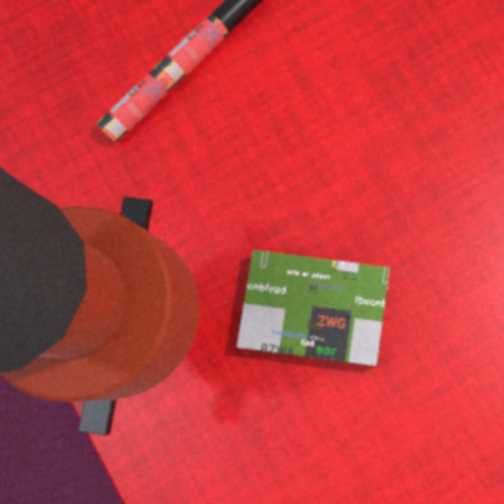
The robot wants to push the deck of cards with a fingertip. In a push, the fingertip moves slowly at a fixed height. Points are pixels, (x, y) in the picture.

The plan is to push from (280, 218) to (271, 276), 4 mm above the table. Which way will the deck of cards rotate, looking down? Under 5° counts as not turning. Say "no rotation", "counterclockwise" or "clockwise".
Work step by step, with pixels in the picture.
In the picture, it goes mostly down.
The center of mass is at (315, 308).
The push's line passes left of the center of mass.
Pushing down, left of the center of mass, turns it counterclockwise.
Answer: counterclockwise
